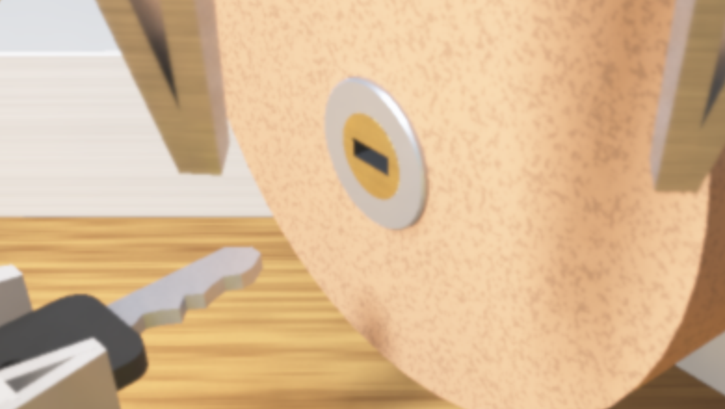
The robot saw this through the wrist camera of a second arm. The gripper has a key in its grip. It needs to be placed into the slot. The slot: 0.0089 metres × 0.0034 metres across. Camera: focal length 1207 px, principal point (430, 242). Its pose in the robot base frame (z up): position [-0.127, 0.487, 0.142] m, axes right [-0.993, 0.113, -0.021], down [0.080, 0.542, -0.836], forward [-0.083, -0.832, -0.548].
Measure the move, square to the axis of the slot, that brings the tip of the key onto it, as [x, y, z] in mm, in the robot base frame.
[-2.3, 3.4, 11.8]
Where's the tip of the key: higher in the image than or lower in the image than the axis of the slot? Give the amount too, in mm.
7 mm lower
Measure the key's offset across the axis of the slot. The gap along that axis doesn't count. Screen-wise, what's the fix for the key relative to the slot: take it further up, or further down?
Take it further up on the screen.
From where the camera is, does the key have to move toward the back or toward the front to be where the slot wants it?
front
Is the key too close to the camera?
No.
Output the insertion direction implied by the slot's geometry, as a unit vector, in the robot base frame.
[-0.83, -0.56, 0.00]
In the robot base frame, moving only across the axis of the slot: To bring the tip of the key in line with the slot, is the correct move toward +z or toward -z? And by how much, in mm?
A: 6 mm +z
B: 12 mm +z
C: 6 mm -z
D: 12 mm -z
B
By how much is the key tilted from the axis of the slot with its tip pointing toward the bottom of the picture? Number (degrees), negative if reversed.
-2
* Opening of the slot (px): (370, 156)
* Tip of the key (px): (257, 257)
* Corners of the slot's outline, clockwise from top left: (352, 136), (388, 157), (389, 176), (353, 156)
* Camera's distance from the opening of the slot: 18.7 cm
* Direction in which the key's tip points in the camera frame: [0.74, -0.41, 0.53]
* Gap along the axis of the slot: 20 mm
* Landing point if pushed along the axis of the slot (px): (358, 211)
